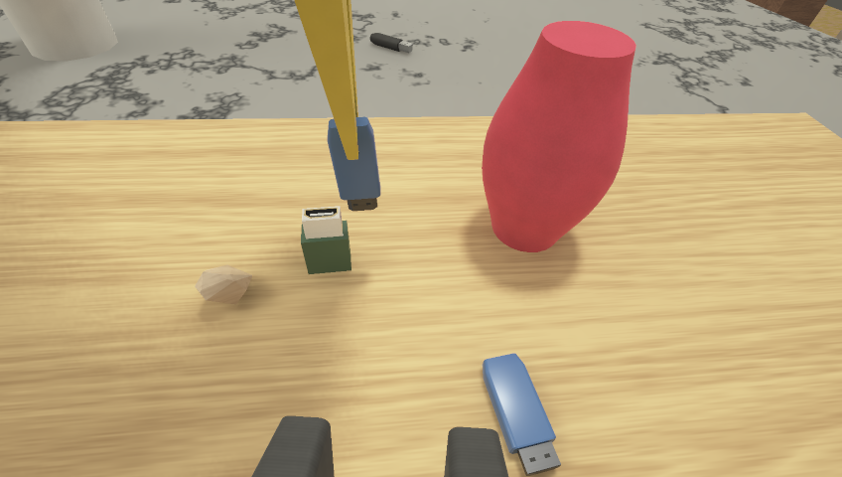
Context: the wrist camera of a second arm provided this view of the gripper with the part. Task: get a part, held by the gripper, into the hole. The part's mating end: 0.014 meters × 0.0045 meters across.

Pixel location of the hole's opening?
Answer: [321, 212]

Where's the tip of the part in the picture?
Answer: [363, 207]

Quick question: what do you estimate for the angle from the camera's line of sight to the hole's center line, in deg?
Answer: 47°

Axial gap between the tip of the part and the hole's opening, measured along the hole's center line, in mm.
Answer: 2 mm

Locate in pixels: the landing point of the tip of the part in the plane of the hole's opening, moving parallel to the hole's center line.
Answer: [363, 210]

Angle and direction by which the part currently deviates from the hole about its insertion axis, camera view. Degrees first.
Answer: 5° clockwise

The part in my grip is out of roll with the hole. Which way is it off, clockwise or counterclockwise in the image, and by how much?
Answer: Clockwise, by 5°.

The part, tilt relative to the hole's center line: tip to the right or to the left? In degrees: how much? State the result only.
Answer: right, 4°
